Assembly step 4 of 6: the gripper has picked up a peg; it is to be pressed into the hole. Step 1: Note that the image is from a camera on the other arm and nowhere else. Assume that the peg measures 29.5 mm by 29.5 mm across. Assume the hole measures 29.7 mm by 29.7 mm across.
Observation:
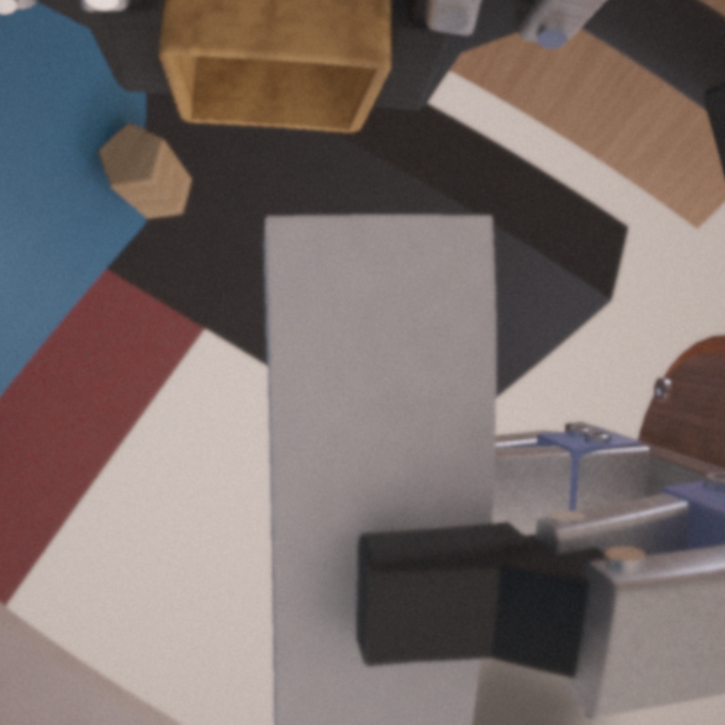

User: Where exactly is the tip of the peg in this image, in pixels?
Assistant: x=364, y=230
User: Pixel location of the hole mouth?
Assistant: x=272, y=95
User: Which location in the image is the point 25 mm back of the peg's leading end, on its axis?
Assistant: x=368, y=398
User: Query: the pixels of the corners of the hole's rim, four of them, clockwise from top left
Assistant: x=170, y=55, x=377, y=68, x=349, y=129, x=190, y=119
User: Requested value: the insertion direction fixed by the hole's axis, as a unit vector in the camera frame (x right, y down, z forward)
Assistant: [0.07, -1.00, 0.00]
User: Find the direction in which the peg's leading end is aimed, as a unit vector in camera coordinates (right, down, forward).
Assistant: [-0.02, -1.00, -0.02]
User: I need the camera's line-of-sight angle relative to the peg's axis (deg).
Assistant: 83
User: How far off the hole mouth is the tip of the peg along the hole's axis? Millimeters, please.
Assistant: 22.6 mm
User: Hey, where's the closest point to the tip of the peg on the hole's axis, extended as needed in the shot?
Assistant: x=263, y=229
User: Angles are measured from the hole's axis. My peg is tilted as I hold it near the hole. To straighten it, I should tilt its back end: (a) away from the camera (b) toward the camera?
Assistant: b
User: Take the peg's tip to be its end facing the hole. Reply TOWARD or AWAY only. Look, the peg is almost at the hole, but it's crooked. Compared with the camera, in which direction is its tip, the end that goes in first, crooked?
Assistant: TOWARD
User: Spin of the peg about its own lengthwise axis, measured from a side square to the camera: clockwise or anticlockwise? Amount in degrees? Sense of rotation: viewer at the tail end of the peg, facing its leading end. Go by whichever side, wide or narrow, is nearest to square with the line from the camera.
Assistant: 10° clockwise
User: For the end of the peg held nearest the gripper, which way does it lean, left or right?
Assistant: right
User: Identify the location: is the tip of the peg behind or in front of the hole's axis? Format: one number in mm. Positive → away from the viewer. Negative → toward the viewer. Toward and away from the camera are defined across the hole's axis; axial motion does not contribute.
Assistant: -5.3
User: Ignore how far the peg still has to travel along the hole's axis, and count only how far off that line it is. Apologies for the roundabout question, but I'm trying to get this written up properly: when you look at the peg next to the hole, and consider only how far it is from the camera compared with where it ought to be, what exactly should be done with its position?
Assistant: Move it farther from the camera
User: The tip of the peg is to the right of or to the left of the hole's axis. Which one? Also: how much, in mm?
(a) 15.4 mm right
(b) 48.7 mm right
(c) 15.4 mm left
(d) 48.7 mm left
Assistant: a
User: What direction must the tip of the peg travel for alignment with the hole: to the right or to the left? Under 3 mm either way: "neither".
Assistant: Left
